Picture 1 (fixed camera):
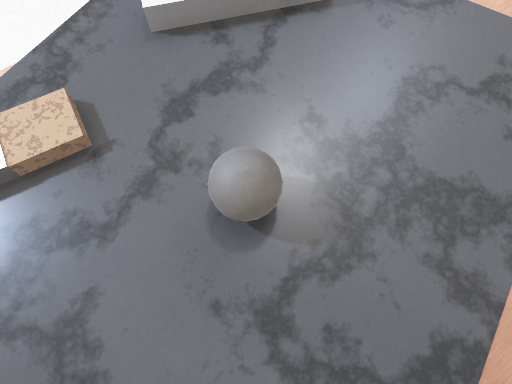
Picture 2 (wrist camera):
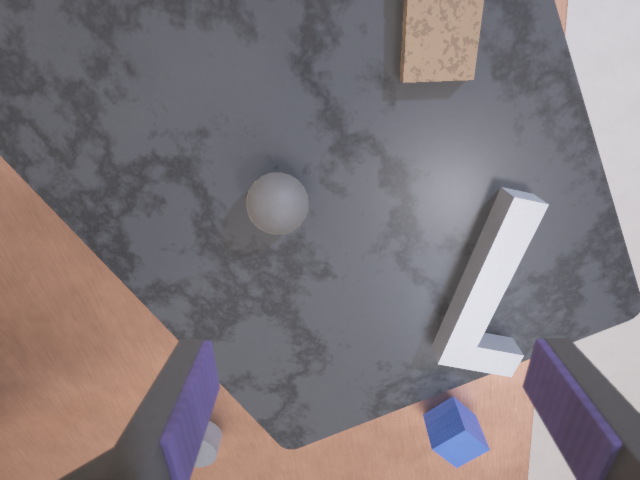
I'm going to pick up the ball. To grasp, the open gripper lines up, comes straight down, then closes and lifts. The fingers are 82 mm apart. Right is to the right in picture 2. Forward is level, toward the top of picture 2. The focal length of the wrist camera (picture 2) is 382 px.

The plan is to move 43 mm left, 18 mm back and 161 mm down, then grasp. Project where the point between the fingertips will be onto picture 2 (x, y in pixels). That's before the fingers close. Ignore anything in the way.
[281, 206]

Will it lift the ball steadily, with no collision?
Yes
